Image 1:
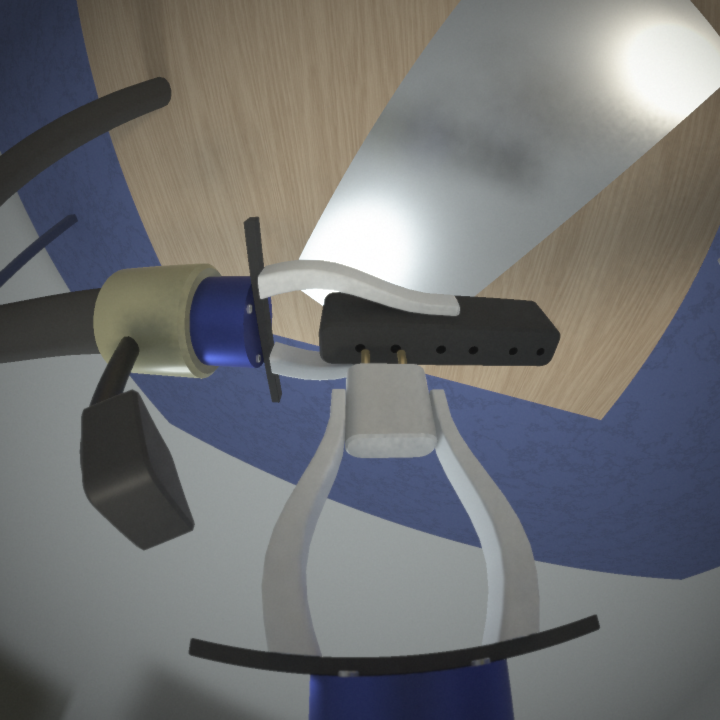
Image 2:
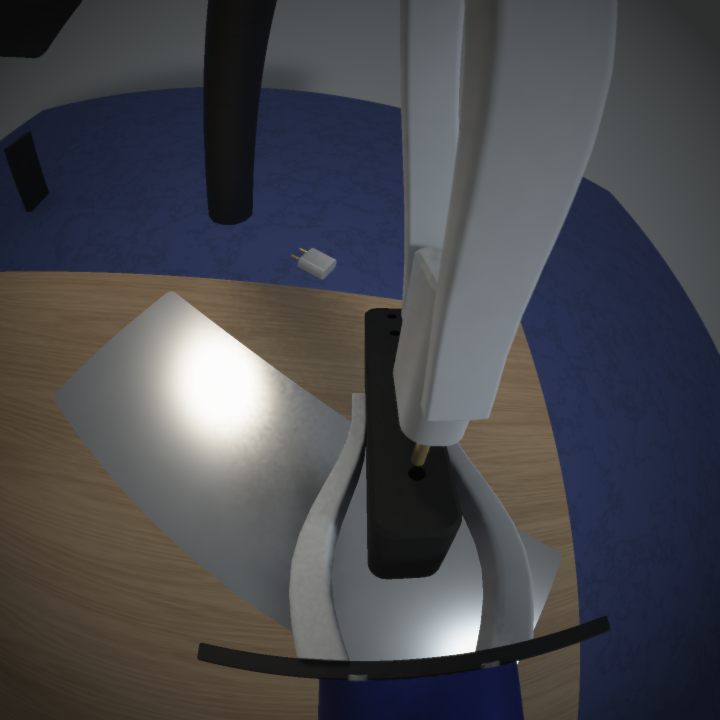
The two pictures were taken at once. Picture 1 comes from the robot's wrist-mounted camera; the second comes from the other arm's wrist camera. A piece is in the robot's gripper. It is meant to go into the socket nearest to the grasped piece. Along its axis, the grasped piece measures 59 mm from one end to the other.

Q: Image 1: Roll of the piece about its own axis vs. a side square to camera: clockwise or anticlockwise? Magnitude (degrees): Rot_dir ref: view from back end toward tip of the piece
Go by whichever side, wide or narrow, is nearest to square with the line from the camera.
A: Clockwise, 8 degrees

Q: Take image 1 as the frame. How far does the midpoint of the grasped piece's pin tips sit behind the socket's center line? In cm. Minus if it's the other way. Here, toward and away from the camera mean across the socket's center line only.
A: 0.05

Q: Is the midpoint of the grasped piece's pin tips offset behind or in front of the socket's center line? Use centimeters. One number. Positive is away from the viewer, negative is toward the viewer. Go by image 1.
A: 0.05

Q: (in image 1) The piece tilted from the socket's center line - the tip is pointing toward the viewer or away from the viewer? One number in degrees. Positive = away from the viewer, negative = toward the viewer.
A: -6

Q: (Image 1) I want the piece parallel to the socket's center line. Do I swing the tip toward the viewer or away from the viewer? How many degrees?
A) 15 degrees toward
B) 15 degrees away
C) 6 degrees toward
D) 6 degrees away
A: D

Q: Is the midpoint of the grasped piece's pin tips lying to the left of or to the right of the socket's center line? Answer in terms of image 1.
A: Right

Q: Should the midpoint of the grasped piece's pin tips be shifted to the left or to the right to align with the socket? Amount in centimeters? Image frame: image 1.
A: Left, 0.27 cm
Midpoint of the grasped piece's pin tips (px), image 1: (383, 352)
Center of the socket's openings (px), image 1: (378, 348)
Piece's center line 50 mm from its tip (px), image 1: (390, 430)
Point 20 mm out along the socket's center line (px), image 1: (380, 372)
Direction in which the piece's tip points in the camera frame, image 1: [-0.01, -0.69, 0.72]
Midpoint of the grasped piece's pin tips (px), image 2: (413, 439)
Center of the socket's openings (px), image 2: (413, 451)
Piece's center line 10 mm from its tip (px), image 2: (420, 418)
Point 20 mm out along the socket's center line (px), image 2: (420, 407)
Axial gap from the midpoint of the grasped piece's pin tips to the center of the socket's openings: 0.29 cm
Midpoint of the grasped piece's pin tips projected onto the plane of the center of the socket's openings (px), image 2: (413, 445)
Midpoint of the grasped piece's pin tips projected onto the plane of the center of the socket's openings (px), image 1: (383, 348)
